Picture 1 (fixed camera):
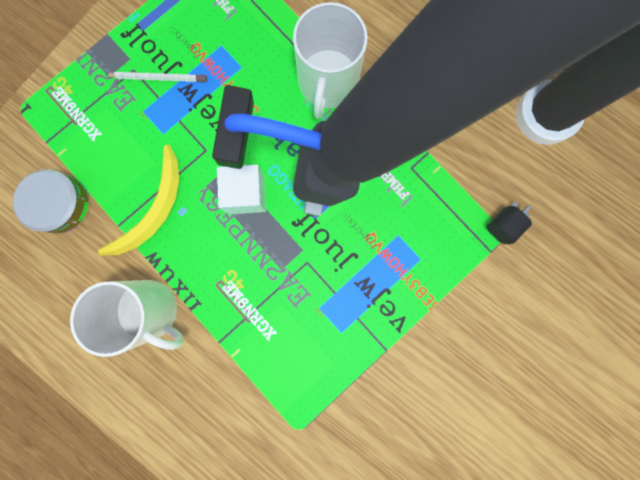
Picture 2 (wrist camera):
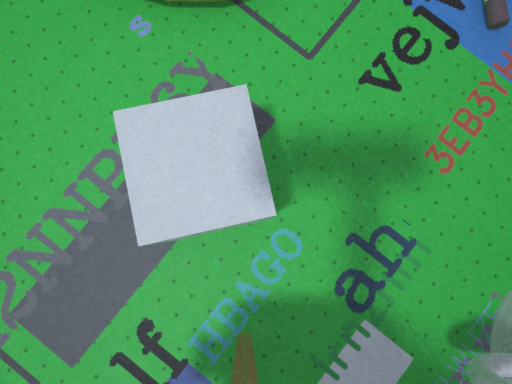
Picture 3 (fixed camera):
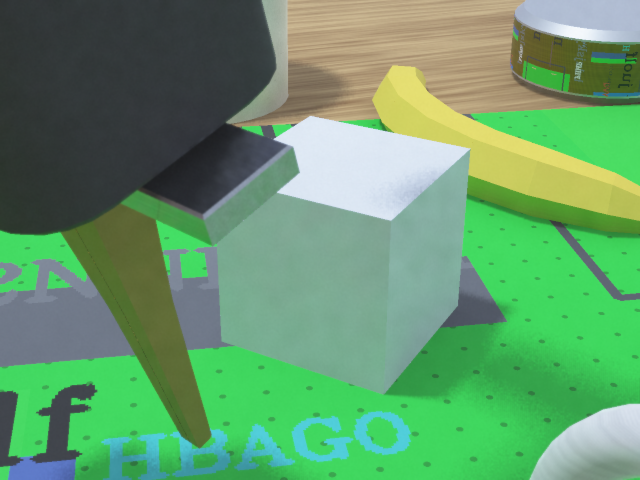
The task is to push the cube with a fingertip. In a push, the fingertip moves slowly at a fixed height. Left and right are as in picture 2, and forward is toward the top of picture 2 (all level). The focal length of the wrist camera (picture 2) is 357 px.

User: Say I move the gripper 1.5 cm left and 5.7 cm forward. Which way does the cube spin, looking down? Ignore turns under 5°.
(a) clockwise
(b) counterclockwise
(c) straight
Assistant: c

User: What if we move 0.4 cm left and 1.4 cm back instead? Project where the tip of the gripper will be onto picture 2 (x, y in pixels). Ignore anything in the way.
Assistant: (236, 366)

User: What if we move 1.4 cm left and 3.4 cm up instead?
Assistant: (209, 362)

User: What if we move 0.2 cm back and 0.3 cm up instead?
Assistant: (244, 343)
